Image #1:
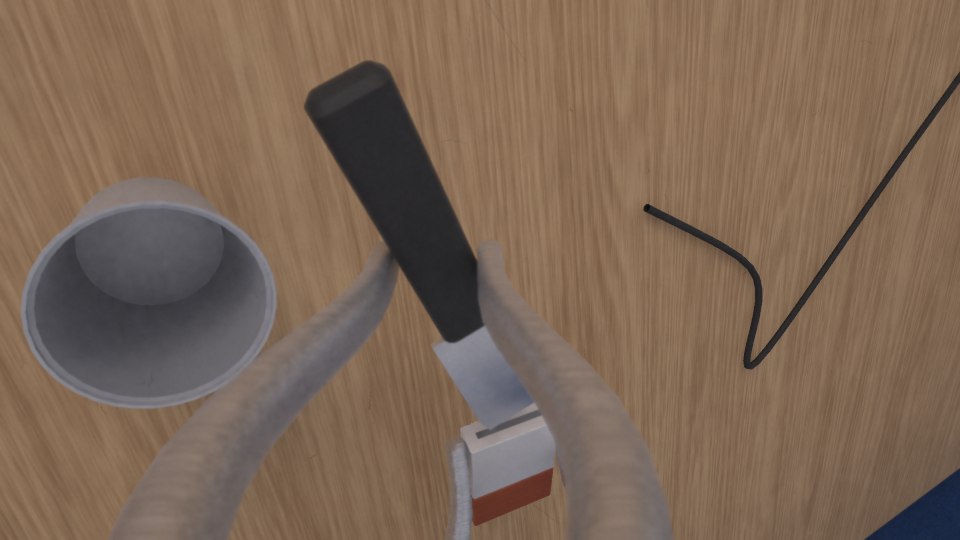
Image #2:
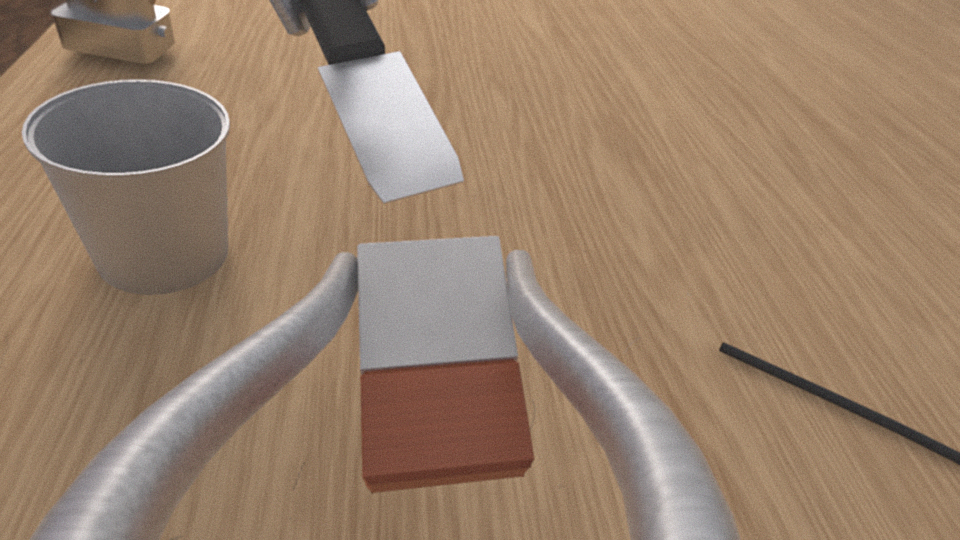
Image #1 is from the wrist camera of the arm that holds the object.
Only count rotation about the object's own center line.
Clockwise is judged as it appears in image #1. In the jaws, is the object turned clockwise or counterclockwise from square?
counterclockwise

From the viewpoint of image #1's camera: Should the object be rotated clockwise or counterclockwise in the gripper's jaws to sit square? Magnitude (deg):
25.8 degrees clockwise
